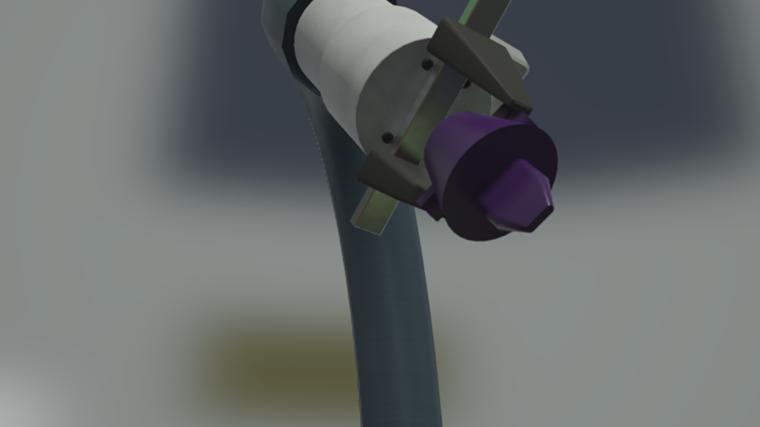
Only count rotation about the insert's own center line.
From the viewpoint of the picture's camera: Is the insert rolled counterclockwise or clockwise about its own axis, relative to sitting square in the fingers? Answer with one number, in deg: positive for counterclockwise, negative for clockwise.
-18
